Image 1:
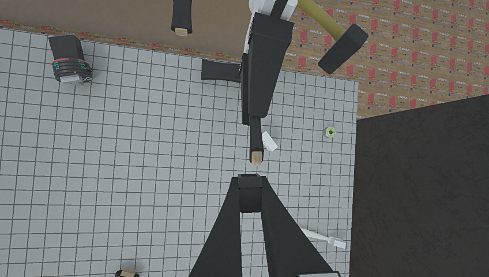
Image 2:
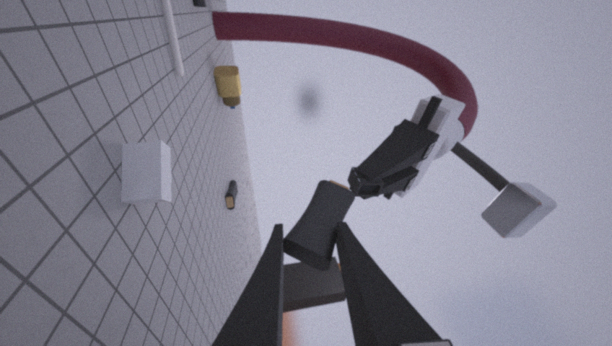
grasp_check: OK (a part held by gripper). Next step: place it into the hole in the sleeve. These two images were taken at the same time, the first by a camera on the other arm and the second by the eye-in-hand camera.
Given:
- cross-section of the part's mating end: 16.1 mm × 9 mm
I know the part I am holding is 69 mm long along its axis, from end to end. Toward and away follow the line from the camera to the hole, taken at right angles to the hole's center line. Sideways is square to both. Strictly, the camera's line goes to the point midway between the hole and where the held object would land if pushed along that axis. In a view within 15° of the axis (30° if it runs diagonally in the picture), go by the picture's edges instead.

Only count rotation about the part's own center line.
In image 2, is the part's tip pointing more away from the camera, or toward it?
Away

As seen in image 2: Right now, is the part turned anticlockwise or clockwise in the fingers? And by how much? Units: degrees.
Clockwise, 13 degrees

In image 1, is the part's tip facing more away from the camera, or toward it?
Toward

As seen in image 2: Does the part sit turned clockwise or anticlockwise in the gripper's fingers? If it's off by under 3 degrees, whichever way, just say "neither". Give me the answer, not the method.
Clockwise

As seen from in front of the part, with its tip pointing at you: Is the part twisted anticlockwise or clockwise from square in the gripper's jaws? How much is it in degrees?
Anticlockwise, 13 degrees
